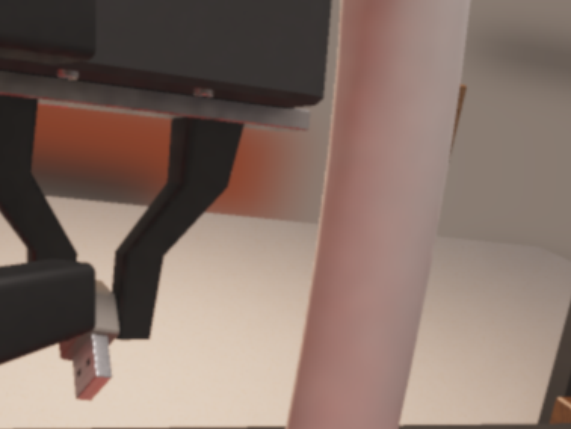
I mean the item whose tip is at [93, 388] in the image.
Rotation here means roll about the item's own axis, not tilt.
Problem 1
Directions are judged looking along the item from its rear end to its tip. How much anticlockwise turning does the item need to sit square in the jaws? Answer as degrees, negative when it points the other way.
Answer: -11.9
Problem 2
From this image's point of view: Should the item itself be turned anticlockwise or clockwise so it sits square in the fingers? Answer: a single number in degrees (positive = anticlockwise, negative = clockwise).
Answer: 11.9
